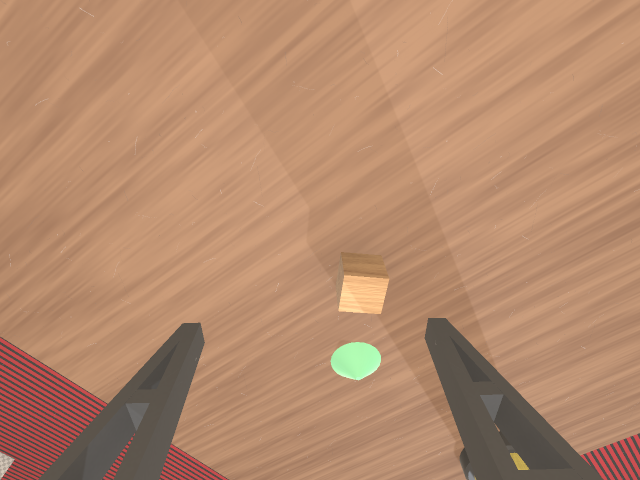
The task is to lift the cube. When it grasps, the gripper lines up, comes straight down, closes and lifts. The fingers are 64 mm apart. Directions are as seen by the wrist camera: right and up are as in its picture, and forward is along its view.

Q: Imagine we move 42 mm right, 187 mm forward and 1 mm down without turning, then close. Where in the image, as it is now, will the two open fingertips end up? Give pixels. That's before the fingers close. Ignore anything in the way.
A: [331, 274] and [409, 273]

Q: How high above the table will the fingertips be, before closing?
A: 13 mm

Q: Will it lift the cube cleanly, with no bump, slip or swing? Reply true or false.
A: true

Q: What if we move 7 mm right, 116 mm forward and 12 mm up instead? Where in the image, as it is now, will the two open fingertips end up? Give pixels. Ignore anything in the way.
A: [276, 263] and [380, 262]

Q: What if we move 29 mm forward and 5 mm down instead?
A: [228, 324] and [402, 321]

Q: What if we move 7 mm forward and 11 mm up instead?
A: [209, 292] and [419, 288]

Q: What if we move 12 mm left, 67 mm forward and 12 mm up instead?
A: [223, 269] and [358, 267]

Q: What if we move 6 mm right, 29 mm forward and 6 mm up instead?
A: [244, 295] and [418, 292]

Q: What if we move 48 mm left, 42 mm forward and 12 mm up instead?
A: [117, 274] and [276, 272]
